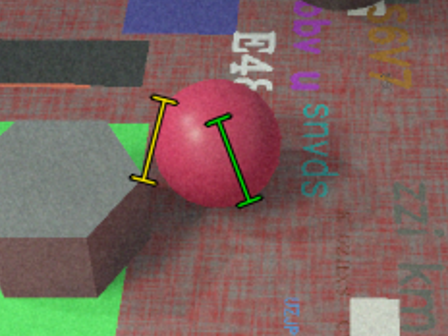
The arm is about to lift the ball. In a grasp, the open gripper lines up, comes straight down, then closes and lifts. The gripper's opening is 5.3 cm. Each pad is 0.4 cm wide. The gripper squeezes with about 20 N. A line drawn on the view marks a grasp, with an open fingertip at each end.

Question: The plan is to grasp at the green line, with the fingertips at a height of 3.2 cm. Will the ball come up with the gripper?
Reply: No
